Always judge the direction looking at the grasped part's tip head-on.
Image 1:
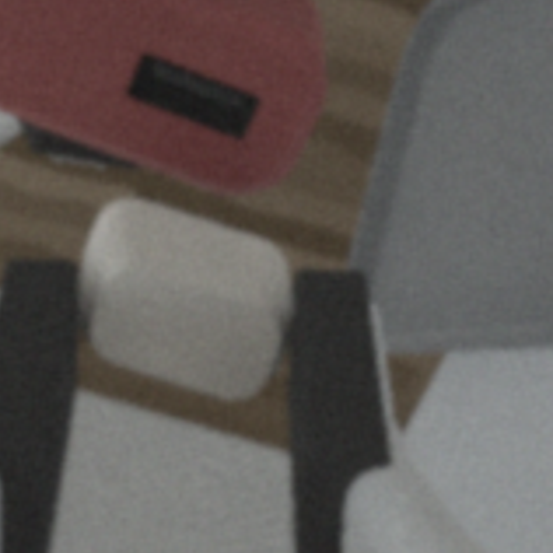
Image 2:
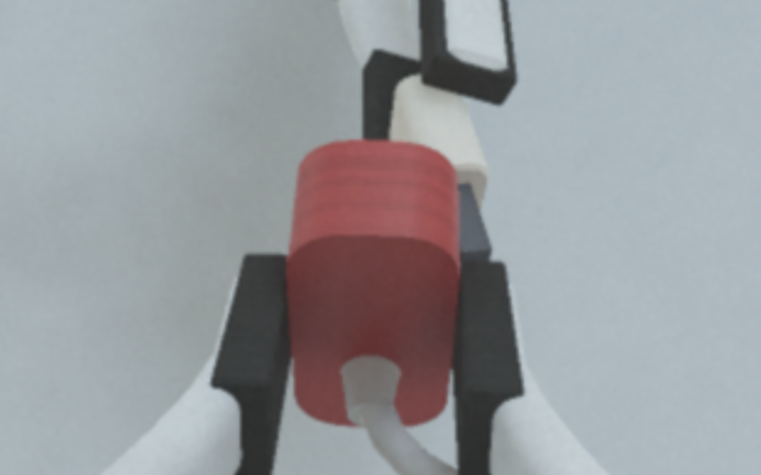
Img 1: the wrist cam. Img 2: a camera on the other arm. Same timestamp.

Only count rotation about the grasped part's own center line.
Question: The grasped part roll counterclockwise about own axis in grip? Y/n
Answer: yes
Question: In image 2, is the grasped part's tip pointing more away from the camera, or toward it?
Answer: toward
